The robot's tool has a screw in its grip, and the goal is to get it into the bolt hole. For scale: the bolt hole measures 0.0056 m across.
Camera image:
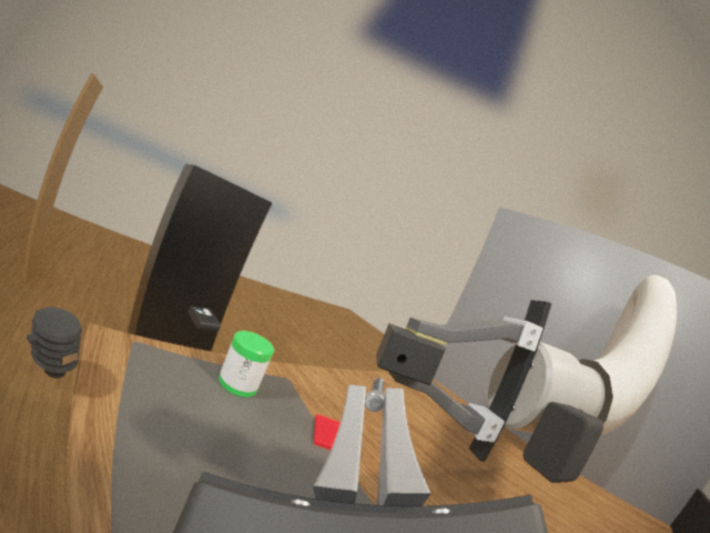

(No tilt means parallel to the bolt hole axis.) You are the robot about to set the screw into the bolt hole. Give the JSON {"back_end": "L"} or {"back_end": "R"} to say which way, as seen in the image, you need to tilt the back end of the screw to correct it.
{"back_end": "R"}
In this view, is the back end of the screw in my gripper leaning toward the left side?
Yes
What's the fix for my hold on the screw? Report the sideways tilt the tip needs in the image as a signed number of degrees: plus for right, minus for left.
-5°
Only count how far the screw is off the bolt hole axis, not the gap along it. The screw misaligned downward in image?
Yes
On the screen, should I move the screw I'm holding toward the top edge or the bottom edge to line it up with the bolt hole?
top
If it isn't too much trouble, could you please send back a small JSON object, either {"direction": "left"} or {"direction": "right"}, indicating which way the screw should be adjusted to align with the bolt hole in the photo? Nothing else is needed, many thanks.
{"direction": "right"}
